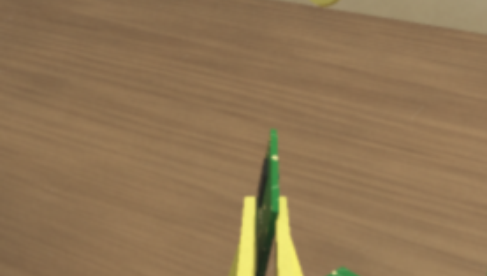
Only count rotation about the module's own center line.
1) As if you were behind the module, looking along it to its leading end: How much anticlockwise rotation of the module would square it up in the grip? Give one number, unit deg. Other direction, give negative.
+10
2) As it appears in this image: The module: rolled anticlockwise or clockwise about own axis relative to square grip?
Clockwise
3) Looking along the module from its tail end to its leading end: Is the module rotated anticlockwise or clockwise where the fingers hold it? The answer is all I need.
Clockwise
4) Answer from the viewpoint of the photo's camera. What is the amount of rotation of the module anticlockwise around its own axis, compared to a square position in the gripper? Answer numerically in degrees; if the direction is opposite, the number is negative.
-10
